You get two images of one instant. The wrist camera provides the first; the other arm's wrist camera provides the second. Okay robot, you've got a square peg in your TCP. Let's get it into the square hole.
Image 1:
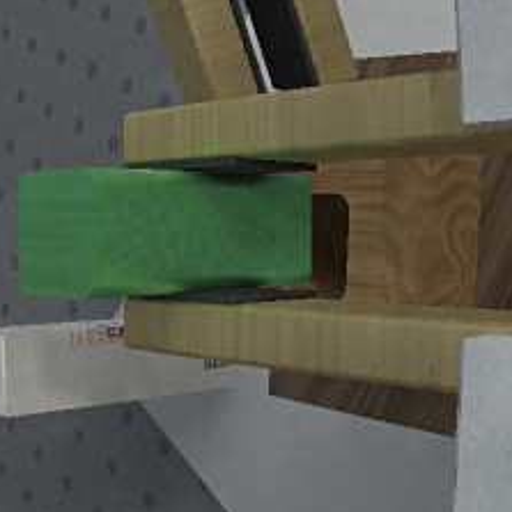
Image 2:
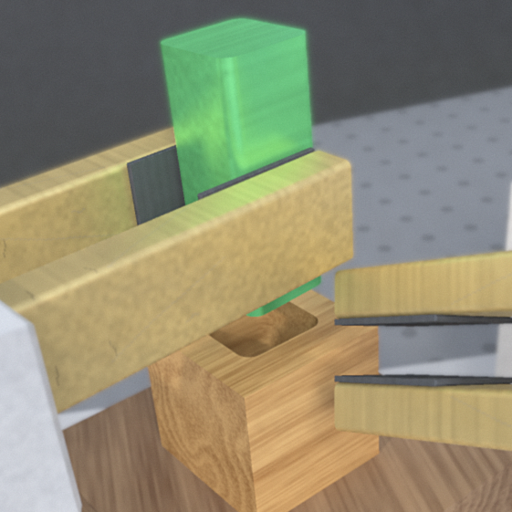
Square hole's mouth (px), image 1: [306, 245]
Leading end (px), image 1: [271, 229]
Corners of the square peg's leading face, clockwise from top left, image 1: [232, 178], [310, 174], [311, 283], [233, 279]
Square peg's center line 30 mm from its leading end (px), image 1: [101, 232]
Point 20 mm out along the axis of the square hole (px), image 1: [207, 247]
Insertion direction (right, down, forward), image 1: [0.81, 0.00, 0.59]
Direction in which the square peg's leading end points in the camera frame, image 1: [0.80, -0.01, 0.59]
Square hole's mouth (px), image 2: [256, 321]
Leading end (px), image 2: [259, 283]
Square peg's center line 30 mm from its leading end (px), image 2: [238, 89]
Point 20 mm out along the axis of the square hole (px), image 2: [245, 207]
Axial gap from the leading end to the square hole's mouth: 8.1 mm
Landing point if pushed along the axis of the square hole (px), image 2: [263, 328]
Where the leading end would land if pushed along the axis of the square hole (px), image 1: [308, 229]

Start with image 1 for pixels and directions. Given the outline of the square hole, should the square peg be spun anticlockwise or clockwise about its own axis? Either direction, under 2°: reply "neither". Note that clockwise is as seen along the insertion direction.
Clockwise

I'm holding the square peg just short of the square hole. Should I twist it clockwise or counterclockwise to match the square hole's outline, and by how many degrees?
Clockwise, 3.1 degrees.

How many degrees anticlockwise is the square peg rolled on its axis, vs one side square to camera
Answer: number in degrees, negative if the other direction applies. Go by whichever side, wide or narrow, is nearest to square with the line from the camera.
-0.7

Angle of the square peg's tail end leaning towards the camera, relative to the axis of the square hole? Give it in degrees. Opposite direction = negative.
0.6

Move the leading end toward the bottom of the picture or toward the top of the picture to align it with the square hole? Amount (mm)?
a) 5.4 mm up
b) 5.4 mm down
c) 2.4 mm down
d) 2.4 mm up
c

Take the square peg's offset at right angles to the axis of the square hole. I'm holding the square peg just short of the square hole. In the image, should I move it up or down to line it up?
down

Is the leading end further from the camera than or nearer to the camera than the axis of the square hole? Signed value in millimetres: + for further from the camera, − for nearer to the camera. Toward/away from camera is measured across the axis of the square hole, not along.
-0.5

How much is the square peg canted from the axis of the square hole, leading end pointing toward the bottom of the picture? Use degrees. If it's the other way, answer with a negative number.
-0.8
